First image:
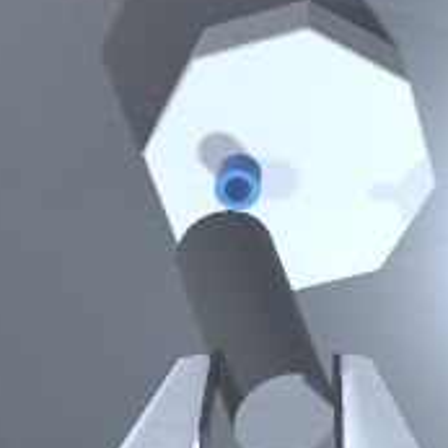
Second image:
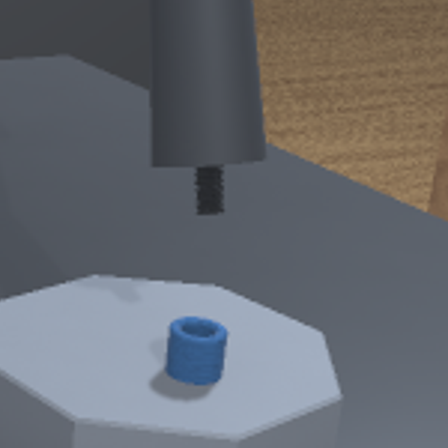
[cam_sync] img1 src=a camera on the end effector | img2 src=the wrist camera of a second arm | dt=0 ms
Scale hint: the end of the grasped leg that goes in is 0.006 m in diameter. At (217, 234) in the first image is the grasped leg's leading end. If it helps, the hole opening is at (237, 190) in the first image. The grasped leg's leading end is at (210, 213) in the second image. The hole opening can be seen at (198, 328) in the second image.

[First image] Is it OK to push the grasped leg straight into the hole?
Not yet. Tilt the grasped leg's back end 15° to the left and 4° away from the viewer, pivoting on its tip. Shift the grasped leg 3 mm to the right and 1 mm away from the viewer. Then push it straight in.
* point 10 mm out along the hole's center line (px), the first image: (233, 207)
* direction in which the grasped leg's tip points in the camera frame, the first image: [-0.27, -0.34, 0.90]
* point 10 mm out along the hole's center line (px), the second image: (203, 285)
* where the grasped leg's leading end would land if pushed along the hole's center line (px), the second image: (196, 334)
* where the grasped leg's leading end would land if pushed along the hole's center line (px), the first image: (227, 184)

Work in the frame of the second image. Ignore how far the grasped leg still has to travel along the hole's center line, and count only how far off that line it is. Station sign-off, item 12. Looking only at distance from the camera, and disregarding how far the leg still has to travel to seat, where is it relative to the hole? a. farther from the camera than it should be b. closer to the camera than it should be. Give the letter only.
b

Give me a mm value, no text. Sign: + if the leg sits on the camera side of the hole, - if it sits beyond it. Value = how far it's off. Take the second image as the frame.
3
